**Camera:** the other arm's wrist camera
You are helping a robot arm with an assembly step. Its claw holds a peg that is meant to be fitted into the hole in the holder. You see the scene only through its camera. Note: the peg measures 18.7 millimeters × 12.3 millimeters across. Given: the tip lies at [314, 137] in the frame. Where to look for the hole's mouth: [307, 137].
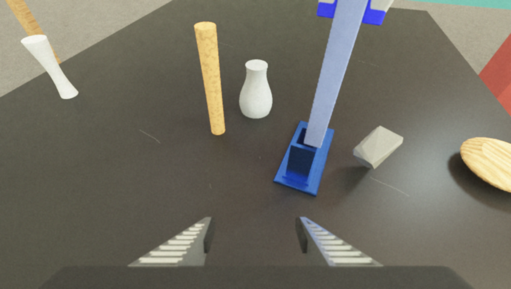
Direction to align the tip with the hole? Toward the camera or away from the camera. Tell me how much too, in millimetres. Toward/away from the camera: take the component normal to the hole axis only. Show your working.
Tip at [314, 137], hole at [307, 137]
Gap along the axis ≈ 1.4 mm
Pushed straight in, it lands at [314, 139]
Its miss has a component of 0.2 px toward the camera
Scale that way ≈ 0.91 px/mm
Offset = 0.2 / 0.91 = 0.2 mm
Answer: 0.2 mm away
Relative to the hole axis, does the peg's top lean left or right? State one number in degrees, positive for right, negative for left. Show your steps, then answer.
Tip at [314, 137]
50 mm back along its center line: [331, 77]
If it were straight, that would be at [331, 77]
The difference has a component of 0.0 px left
At about 1.76 px/mm, that's 0.0 / 1.76 = 0.0 mm
Its top leans asin(0.0 / 50) = 0° that way
Answer: 0
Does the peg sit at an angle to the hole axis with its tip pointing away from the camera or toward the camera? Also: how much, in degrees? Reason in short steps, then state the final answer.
If it were straight, the peg would be seen about 48° from end-on
It's seen about 48° from end-on
Its top leans 48 - 48 = 0°
Answer: 0°
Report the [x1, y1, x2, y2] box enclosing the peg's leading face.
[304, 128, 324, 148]
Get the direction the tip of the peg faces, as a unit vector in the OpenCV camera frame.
[-0.02, 0.70, 0.72]
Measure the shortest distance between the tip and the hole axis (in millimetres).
5.2
